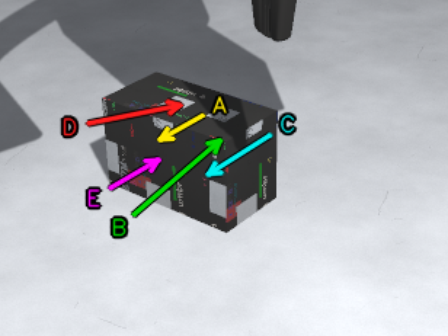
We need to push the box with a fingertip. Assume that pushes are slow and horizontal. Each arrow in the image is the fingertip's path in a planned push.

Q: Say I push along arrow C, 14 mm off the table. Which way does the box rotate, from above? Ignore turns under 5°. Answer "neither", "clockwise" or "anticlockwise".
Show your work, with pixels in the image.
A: The push goes from (269, 135) to (208, 174).
In the image, it goes mostly left.
The center of mass is at (189, 148). Projected to the push's height, it's at (190, 167).
The push's line passes below the center of mass.
Pushing left, below the center of mass, turns it clockwise.
Answer: clockwise
